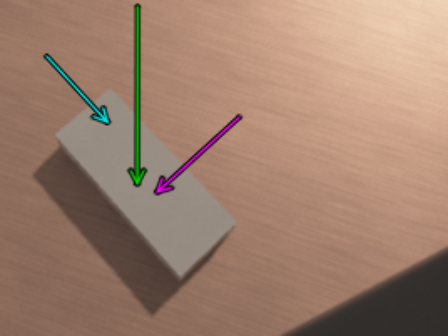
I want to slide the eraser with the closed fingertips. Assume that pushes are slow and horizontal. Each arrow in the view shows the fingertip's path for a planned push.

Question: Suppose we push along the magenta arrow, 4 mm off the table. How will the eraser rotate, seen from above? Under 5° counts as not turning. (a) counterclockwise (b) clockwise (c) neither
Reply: b
